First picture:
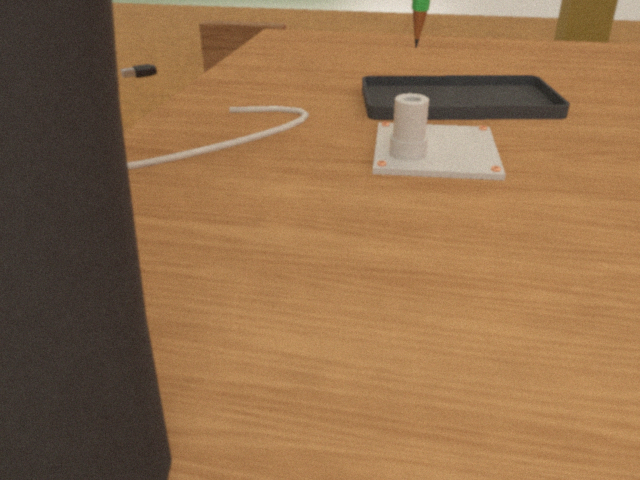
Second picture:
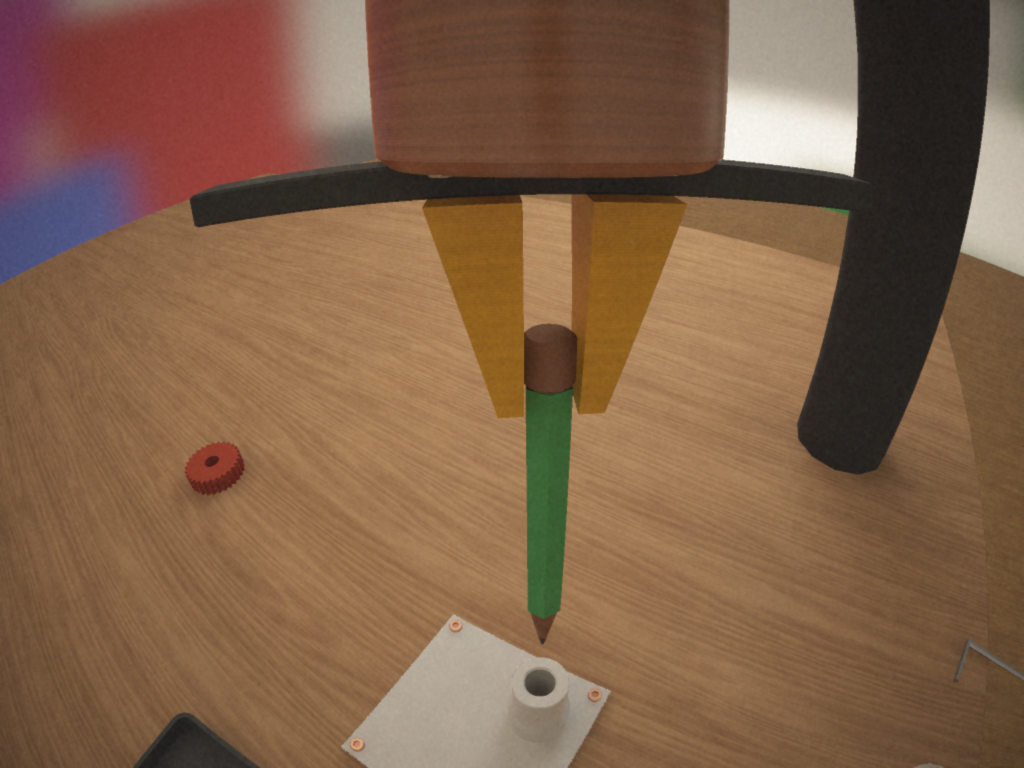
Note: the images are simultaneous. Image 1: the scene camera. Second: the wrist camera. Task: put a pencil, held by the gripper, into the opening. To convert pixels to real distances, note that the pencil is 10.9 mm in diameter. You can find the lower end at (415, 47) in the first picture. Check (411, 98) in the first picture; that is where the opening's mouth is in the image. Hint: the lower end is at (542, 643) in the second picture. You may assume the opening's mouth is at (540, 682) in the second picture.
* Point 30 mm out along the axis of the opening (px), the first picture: (415, 51)
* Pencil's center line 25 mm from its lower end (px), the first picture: (420, 5)
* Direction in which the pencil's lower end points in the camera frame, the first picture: [-0.03, 0.83, 0.56]
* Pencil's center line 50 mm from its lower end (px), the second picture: (545, 542)
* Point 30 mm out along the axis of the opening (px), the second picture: (542, 646)
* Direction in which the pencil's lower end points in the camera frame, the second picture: [0.02, 0.86, 0.51]
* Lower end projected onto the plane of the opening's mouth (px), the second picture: (540, 681)
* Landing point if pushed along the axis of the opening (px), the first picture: (412, 98)
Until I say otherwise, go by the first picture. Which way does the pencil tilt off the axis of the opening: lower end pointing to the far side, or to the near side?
Far side
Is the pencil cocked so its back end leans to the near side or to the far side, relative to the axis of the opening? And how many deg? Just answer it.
Near side, 3°
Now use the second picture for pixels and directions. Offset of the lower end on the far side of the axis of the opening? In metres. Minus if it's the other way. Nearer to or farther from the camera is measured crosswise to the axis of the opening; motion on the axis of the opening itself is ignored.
0.000
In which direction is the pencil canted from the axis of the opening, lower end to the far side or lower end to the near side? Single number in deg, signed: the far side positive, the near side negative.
-3
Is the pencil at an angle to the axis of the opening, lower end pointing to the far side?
No
